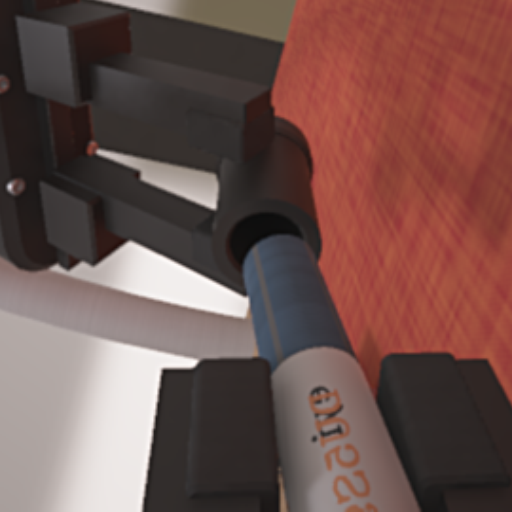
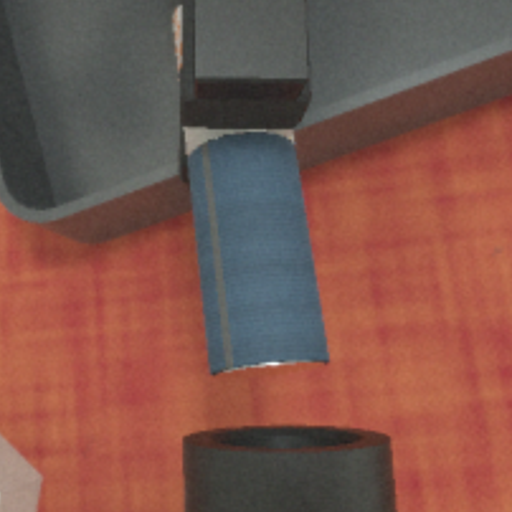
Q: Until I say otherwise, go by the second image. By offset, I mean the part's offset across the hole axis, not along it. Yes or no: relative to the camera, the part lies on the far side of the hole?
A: Yes
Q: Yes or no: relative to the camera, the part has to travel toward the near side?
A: Yes
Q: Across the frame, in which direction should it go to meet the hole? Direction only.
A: right
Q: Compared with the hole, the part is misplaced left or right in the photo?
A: Left
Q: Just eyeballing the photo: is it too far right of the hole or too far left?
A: It's too far left.
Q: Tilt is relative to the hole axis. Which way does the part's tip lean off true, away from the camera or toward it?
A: Toward
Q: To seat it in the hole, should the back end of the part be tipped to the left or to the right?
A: right
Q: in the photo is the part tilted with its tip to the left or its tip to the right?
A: right
